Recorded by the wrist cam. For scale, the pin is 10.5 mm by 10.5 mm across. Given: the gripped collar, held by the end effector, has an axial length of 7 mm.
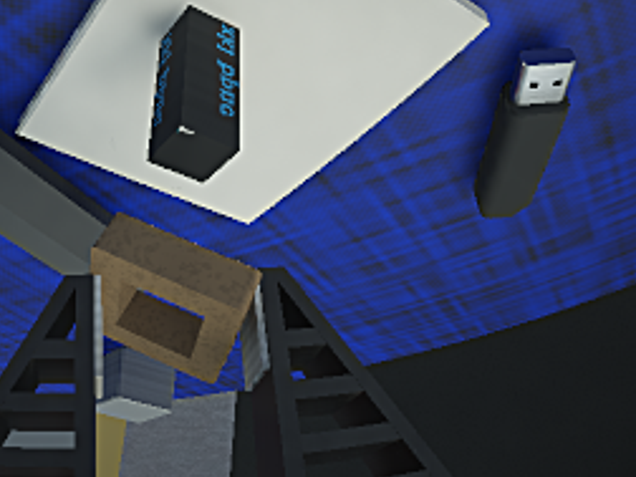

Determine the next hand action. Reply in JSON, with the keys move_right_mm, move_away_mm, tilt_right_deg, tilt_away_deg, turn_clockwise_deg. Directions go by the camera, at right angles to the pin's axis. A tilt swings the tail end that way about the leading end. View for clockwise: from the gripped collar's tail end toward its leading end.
{"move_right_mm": 0.6, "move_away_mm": -6.4, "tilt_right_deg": 20, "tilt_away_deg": 9, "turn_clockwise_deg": 26}
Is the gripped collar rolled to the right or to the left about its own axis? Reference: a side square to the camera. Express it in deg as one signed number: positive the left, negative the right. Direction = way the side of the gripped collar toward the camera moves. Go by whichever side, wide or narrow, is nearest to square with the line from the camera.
9
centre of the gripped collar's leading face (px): [178, 283]
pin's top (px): [192, 156]
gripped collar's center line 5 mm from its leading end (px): [164, 309]
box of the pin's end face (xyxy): [146, 125, 239, 183]
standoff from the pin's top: 18.8 mm
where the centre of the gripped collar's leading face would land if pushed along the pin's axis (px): [187, 180]
